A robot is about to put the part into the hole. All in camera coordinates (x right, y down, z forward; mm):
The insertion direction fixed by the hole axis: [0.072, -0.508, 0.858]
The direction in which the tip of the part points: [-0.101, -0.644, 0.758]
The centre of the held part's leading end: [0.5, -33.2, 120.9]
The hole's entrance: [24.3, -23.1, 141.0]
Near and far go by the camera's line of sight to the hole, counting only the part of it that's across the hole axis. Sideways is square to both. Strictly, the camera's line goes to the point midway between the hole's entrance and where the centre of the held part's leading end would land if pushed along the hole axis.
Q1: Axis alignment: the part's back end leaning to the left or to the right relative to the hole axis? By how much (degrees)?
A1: 9° right

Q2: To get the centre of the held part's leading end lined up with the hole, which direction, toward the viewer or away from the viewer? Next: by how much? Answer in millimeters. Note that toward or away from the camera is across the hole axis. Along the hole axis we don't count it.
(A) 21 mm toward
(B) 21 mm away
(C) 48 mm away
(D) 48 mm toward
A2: B

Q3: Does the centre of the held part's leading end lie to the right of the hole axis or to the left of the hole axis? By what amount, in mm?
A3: 21 mm left

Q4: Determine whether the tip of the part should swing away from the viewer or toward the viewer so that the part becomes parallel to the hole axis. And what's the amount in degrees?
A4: 11° away
